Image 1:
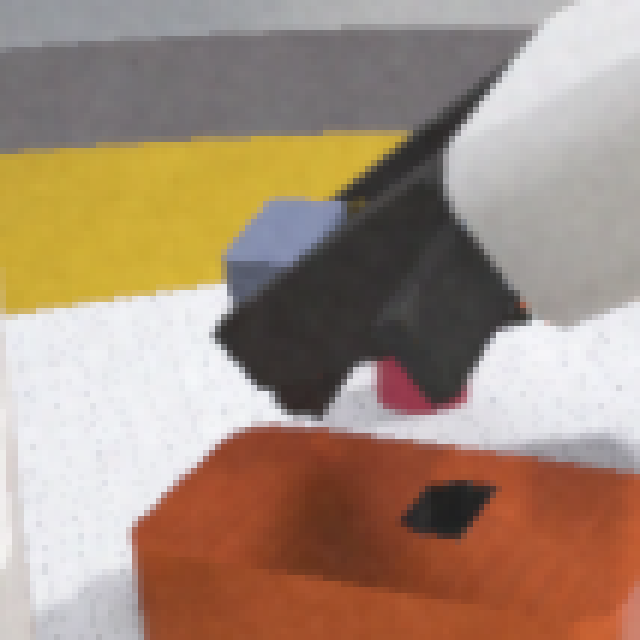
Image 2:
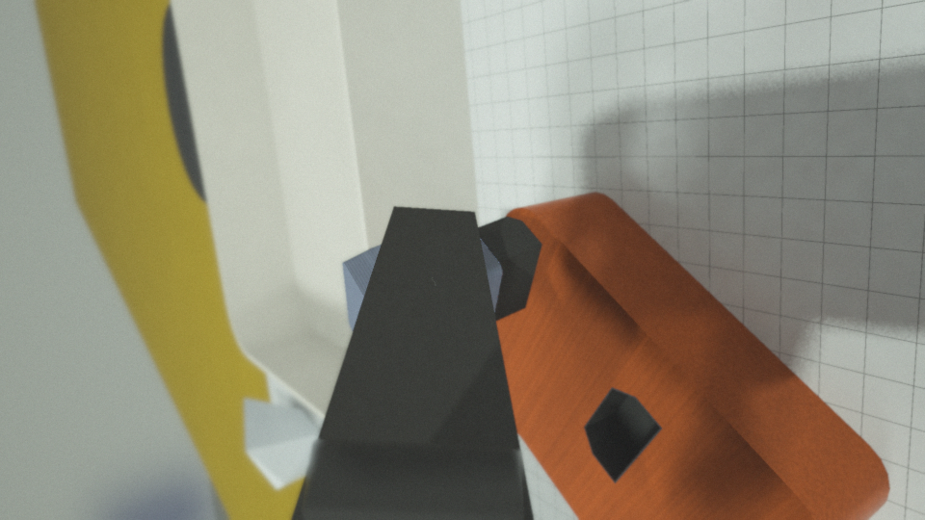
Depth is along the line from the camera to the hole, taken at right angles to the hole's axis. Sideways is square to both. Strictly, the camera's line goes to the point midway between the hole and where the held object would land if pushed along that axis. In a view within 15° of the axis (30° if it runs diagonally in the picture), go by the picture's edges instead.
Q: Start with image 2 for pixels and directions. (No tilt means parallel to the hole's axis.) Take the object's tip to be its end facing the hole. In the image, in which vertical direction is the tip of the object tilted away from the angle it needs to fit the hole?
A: Up

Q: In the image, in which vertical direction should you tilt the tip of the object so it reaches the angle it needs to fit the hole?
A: Down

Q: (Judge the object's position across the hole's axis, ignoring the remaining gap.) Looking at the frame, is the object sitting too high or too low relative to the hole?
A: Too high

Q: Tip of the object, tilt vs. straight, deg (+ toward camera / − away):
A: 13°
